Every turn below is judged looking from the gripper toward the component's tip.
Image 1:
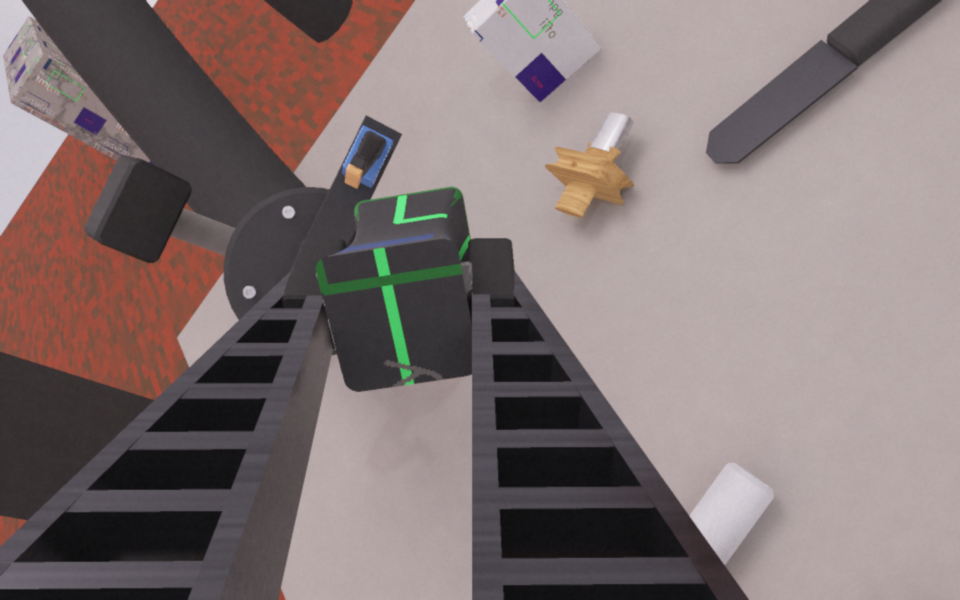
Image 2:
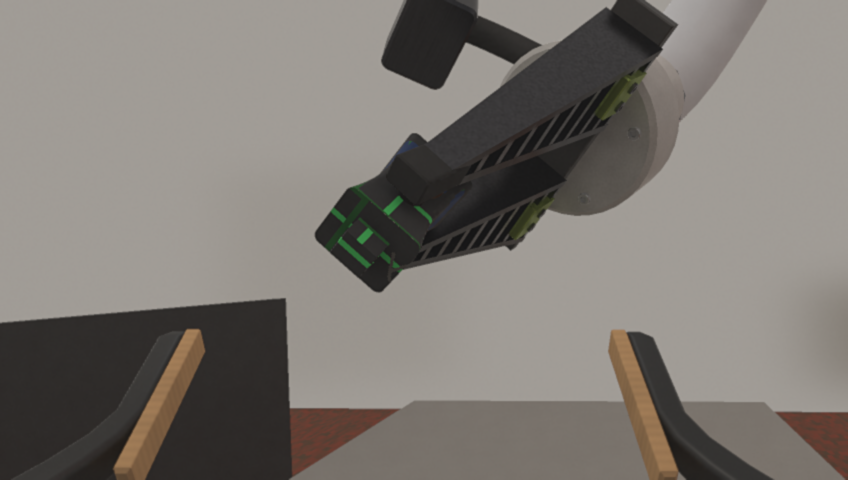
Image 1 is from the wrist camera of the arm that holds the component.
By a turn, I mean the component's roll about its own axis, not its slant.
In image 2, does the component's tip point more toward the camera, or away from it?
Toward
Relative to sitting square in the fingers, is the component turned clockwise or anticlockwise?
Anticlockwise
